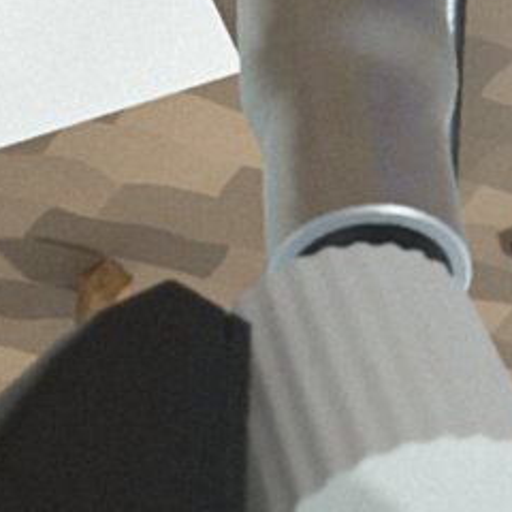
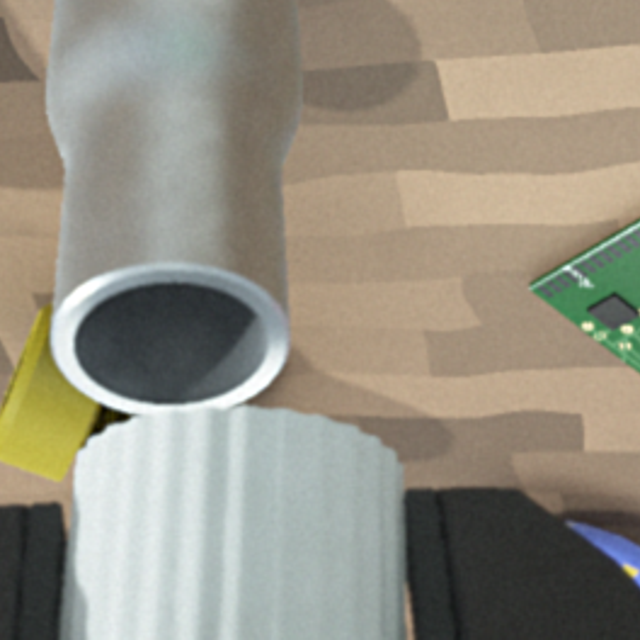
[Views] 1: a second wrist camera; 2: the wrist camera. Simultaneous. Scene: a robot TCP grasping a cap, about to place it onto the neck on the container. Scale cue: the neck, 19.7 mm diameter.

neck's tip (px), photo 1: (369, 282)
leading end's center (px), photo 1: (338, 359)
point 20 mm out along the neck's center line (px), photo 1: (387, 460)
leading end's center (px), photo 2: (240, 473)
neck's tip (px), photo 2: (171, 346)
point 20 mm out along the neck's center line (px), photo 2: (168, 565)
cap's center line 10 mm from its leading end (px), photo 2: (235, 605)
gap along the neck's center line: 12.3 mm
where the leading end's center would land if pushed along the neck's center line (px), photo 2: (237, 345)
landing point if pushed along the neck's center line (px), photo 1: (330, 255)
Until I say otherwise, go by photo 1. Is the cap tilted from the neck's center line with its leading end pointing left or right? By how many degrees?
12° left
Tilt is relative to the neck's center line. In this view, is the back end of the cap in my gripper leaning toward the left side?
No
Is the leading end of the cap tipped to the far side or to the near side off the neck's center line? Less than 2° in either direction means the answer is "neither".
far side
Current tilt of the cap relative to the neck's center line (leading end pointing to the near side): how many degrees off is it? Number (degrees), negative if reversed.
-6
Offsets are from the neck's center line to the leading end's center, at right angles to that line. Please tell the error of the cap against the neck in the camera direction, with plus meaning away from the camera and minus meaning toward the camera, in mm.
-4.2 mm
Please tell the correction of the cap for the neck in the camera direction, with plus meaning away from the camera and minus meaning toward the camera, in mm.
+4.2 mm
